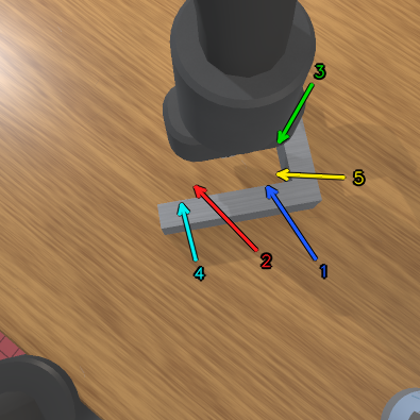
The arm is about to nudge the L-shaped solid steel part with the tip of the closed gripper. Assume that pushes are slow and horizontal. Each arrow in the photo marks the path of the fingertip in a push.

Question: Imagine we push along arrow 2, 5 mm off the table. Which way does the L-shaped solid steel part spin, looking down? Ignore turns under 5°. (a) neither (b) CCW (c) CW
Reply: c
